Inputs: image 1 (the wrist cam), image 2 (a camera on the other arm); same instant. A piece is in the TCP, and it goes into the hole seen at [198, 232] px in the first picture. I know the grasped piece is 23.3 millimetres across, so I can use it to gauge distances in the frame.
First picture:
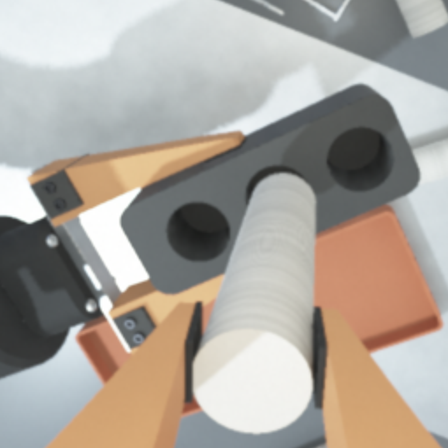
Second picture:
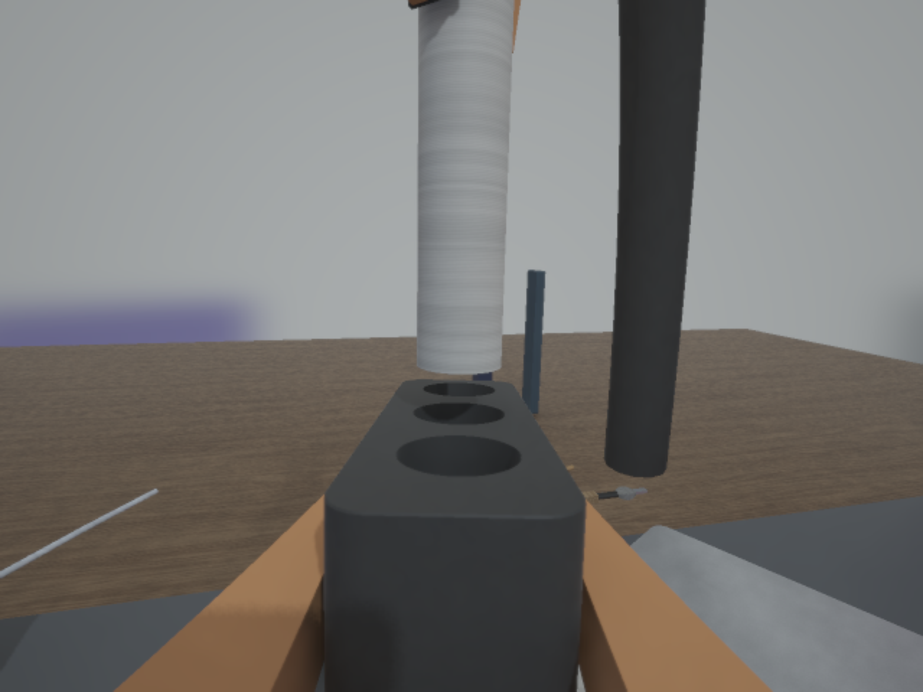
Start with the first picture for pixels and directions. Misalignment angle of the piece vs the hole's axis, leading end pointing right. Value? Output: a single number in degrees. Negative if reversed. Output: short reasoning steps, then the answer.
Leading end at (283, 204)
50 mm back along its center line: (272, 265)
If it were straight, that would be at (284, 261)
The difference has a component of 10.4 px left
At about 3.62 px/mm, that's 10.4 / 3.62 = 2.9 mm
Its tail end leans asin(2.9 / 50) = 3° that way, so its leading end points right
Answer: 3
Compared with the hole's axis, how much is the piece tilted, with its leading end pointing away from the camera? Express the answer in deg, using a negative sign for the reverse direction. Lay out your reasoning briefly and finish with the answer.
If it were straight, the piece would be seen about 18° from end-on
It's seen about 20° from end-on
Its tail end leans 20 - 18 = 2° away from the camera, so its leading end points towards the camera
Answer: -2
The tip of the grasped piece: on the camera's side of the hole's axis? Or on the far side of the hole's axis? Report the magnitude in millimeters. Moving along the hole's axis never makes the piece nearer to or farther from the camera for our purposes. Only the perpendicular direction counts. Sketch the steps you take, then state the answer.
The first picture: leading end at (283, 204), hole at (198, 232)
The second picture: leading end at (459, 364), hole at (458, 453)
Let g be the gap along the axis, d the offset away from the first picture's camera, and s the offset to the right in the first picture
s ≈ 28.9 mm
In the first picture it looks -20.0 mm out along the axis: 0.39 g + 0.91 d - 0.15 s = -20.0
In the second picture it looks 23.9 mm out along the axis: 0.95 g - 0.19 d + 0.25 s = 23.9
Solving: g = 13.0 mm, d = -22.8 mm
Answer: camera's side, 22.8 mm
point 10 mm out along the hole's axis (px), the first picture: (194, 242)
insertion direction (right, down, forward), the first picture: [0.02, -0.25, 0.97]
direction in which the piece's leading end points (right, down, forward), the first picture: [0.08, -0.28, 0.96]
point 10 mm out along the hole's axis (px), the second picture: (459, 404)
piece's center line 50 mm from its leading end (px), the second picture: (462, 175)
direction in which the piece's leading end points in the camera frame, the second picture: [-0.02, 0.99, 0.17]
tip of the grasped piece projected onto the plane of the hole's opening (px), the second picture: (457, 410)
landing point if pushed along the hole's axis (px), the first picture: (283, 193)
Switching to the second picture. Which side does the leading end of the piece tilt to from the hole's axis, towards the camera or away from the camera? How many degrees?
away, 4°
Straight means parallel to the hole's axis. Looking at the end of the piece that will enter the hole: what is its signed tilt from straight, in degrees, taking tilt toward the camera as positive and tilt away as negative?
-4°
